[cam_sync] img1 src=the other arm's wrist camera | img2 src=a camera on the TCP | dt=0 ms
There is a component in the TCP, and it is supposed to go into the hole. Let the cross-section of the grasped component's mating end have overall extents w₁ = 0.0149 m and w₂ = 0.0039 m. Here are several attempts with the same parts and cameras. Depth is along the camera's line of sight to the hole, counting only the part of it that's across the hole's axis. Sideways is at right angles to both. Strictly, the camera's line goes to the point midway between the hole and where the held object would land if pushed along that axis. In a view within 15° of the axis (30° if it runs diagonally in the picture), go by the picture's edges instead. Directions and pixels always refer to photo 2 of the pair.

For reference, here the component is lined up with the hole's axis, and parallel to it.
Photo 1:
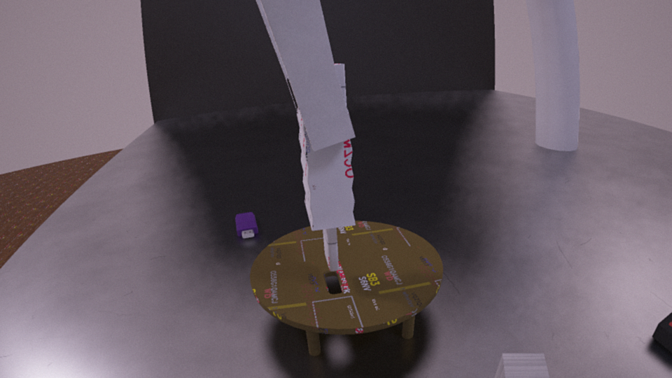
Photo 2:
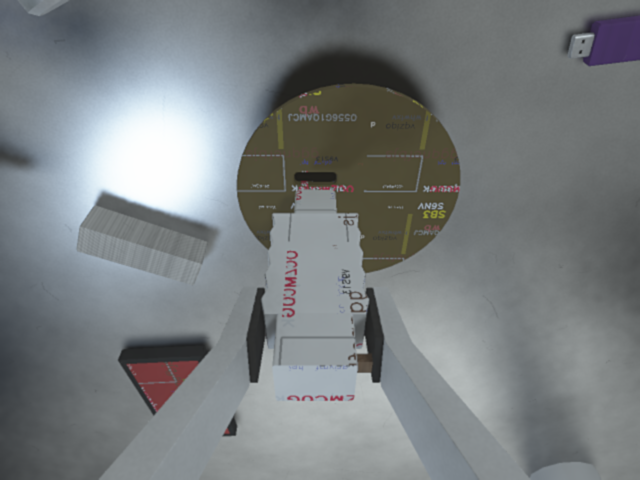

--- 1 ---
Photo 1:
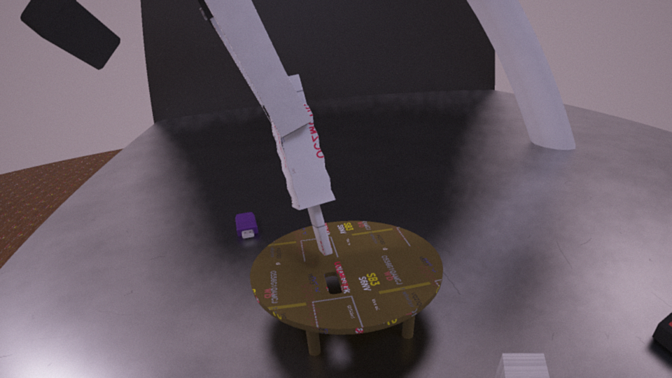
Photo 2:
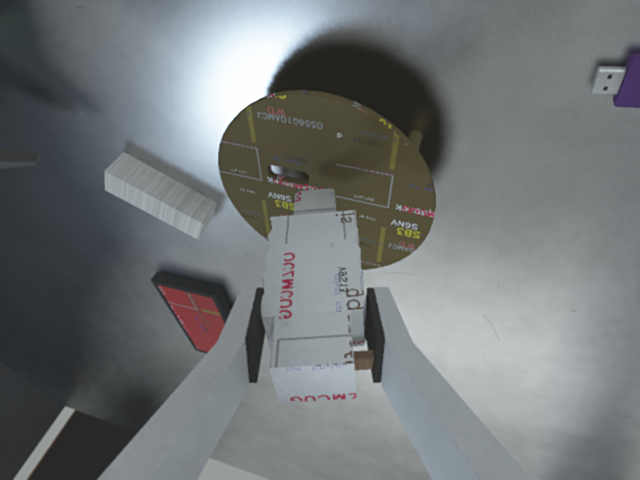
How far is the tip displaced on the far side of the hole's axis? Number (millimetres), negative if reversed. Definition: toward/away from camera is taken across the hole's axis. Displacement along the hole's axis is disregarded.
-6.0
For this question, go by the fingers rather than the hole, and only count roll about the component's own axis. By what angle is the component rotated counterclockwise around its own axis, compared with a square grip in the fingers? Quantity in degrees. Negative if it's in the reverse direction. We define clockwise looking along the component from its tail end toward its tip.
6
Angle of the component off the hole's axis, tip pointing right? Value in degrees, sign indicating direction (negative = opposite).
-13

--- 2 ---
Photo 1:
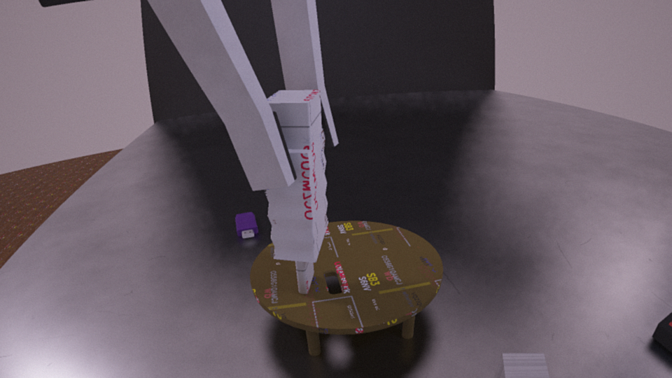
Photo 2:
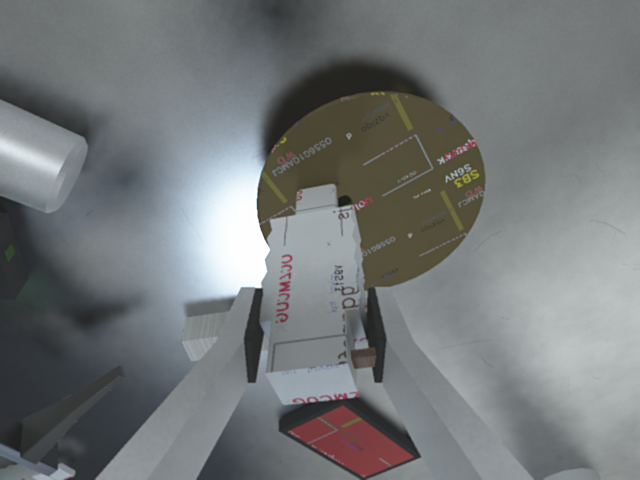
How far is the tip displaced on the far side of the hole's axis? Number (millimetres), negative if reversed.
-10.6
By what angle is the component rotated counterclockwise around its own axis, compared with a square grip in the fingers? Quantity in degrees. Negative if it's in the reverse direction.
13
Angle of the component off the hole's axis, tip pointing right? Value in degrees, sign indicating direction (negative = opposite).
6

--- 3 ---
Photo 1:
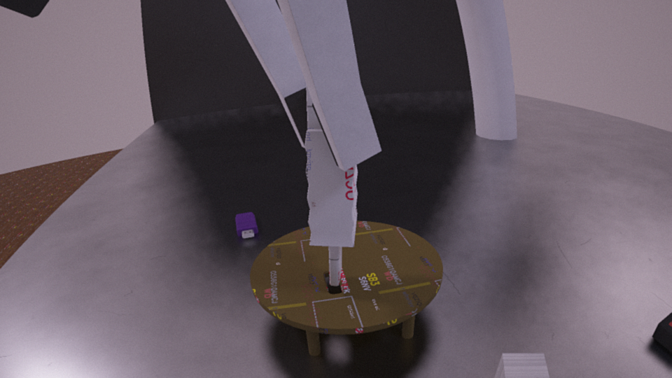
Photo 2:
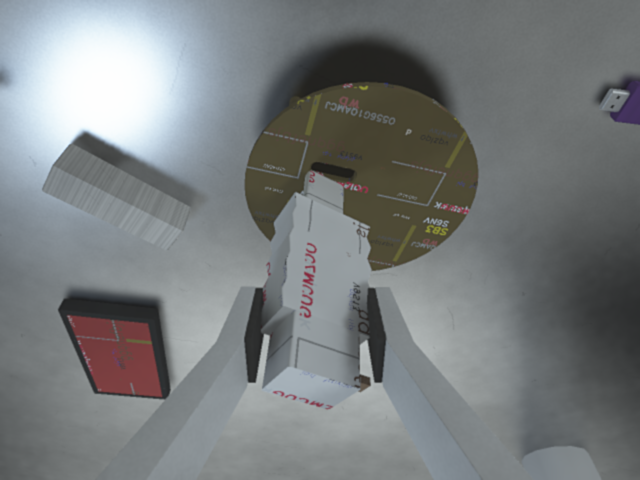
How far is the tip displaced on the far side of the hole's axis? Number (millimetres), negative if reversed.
0.2
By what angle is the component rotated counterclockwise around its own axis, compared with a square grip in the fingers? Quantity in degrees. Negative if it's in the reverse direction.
-29
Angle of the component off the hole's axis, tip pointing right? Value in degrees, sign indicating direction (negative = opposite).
2
